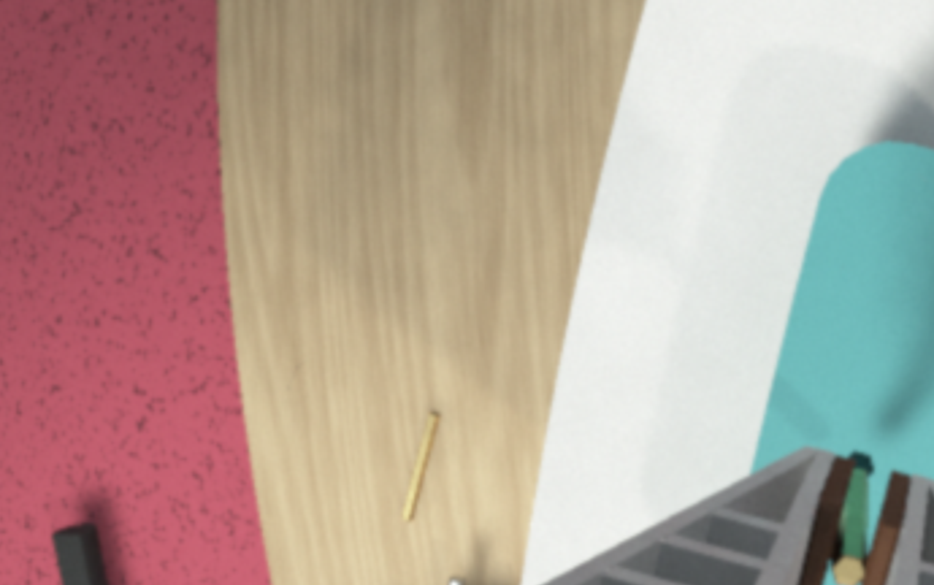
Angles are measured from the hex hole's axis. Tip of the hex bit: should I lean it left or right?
Right.

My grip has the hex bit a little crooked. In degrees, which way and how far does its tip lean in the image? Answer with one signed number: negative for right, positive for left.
4°

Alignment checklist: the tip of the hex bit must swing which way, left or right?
right
